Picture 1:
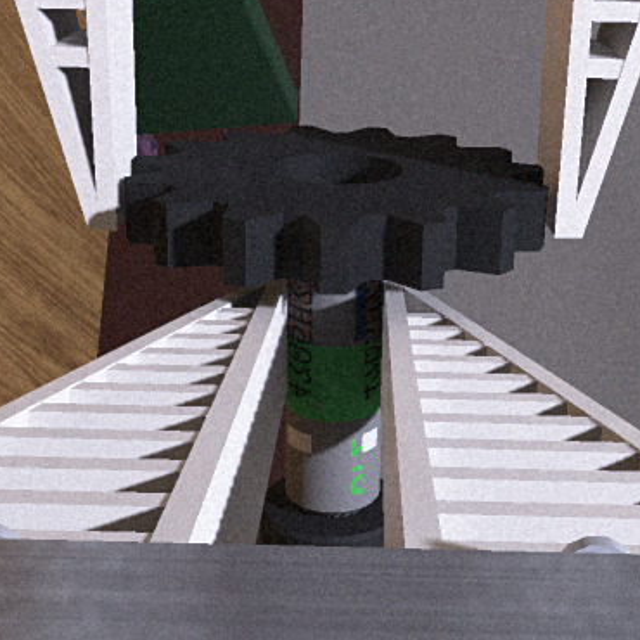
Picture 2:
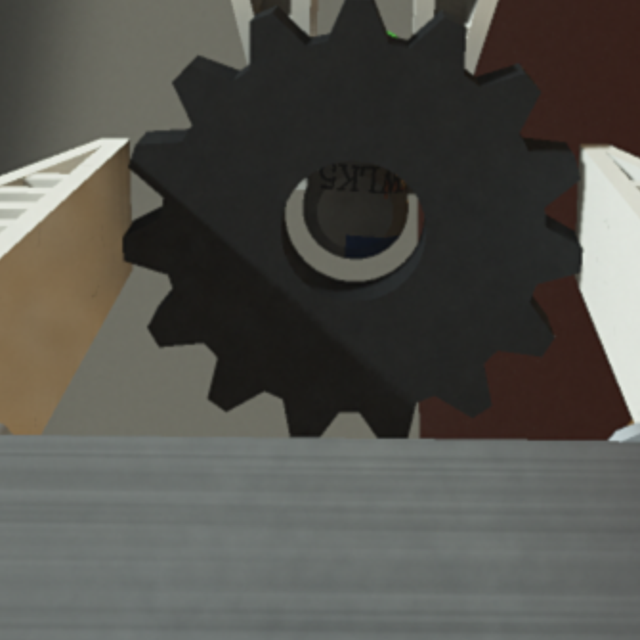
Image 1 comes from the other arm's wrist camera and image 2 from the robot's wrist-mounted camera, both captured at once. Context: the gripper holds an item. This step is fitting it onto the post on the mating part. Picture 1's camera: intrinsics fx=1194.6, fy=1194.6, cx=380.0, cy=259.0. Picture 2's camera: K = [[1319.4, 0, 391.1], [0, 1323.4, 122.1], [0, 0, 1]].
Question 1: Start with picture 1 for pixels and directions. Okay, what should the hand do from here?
It's lined up and straight, so push it straight on.
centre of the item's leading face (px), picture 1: (336, 225)
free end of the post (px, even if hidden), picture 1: (336, 232)
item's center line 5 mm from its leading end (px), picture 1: (337, 189)
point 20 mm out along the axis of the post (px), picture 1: (339, 85)
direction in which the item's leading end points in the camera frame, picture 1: [-0.03, 0.95, 0.31]
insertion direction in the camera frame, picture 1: [-0.03, 0.95, 0.31]
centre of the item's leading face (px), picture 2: (355, 214)
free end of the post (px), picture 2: (355, 212)
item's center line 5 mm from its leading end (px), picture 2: (354, 225)
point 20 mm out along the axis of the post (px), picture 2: (351, 259)
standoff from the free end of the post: 1 mm
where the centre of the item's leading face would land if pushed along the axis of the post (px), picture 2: (355, 212)
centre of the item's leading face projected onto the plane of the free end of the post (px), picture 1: (336, 232)
